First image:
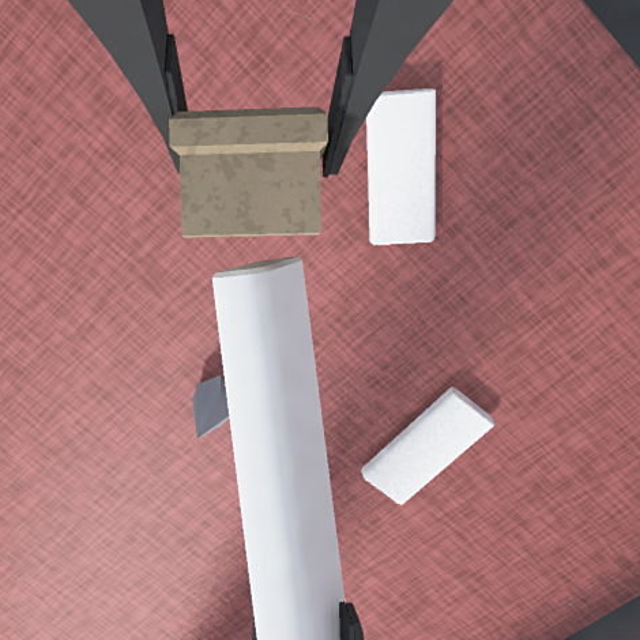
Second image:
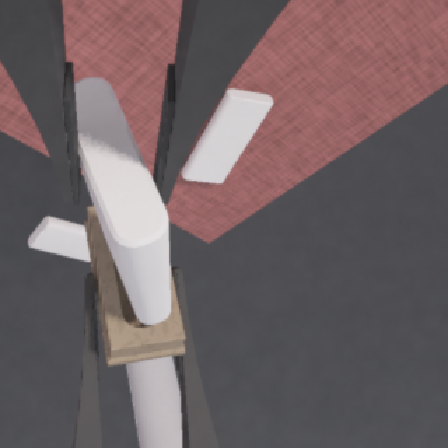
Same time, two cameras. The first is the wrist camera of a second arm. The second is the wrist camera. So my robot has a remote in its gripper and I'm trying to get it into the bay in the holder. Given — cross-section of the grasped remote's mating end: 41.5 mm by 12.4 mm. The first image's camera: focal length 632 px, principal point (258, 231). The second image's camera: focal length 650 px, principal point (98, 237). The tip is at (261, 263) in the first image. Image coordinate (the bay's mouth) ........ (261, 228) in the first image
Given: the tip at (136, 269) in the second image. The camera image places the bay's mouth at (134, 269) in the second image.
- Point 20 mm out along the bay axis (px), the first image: (263, 313)
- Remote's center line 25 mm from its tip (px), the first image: (274, 371)
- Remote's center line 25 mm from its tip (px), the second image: (132, 249)
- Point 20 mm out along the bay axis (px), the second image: (136, 250)
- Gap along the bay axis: 7.9 mm
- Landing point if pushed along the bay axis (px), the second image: (135, 275)
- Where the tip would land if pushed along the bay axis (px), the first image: (260, 229)
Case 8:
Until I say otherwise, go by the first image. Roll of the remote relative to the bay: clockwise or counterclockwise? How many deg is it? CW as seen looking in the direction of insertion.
11° counterclockwise
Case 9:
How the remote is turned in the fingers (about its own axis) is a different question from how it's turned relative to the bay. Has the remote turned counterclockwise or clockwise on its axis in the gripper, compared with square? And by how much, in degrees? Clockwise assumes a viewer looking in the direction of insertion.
23° counterclockwise
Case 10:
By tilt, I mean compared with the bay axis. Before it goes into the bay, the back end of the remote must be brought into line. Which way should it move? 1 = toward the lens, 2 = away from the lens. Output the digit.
2
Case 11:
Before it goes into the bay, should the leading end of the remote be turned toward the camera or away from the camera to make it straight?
toward
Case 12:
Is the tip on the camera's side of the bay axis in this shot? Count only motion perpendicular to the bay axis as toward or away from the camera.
Yes
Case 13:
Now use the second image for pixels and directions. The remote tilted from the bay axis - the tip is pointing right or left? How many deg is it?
5° right
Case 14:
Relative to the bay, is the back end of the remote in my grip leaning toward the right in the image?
No
